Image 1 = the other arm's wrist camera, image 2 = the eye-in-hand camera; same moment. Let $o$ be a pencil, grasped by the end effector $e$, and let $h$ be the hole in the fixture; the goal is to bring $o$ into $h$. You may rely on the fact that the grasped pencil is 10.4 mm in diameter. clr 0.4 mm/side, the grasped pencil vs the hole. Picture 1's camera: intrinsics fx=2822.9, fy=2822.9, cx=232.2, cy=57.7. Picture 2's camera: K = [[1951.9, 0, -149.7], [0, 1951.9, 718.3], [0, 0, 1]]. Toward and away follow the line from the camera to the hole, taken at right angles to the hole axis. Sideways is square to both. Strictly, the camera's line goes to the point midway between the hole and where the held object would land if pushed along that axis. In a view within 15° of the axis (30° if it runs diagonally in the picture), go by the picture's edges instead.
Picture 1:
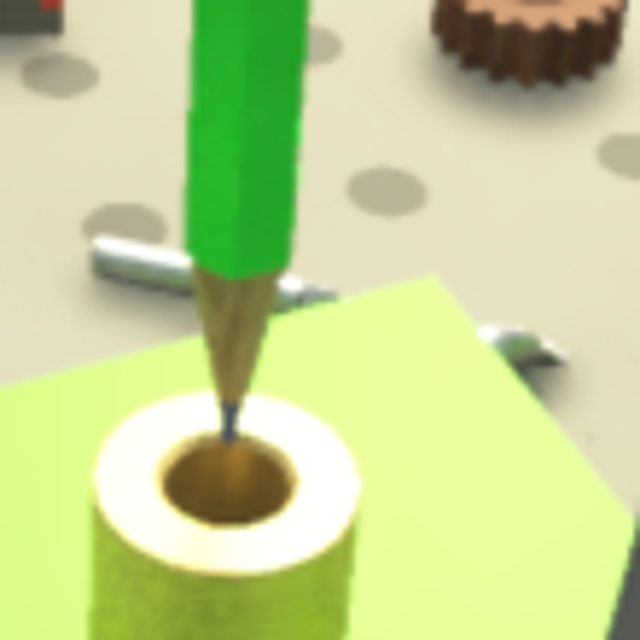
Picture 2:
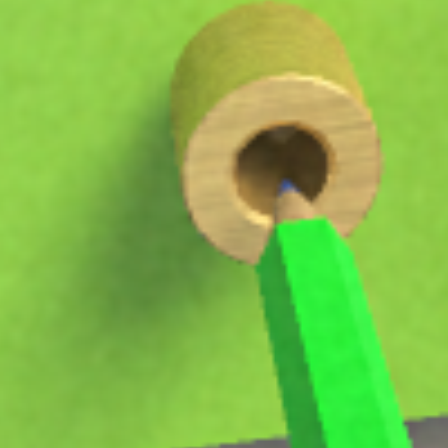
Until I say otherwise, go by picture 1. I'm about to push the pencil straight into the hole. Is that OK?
Yes. It's lined up and straight, so slide it straight in.
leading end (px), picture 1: x=228, y=440
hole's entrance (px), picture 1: x=227, y=478
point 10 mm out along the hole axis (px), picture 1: x=232, y=391
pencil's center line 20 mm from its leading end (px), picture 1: x=238, y=258
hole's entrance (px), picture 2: x=281, y=174
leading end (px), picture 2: x=285, y=186
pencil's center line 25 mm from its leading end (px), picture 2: x=306, y=271
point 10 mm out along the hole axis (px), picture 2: x=289, y=206
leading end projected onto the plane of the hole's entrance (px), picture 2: x=281, y=172
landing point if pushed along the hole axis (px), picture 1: x=226, y=476
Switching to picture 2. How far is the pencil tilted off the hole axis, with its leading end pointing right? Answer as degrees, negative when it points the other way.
0
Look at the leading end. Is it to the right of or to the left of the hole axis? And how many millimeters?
0.1 mm right
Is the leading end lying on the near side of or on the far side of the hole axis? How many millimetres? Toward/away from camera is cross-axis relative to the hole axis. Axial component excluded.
0.2 mm to the near side
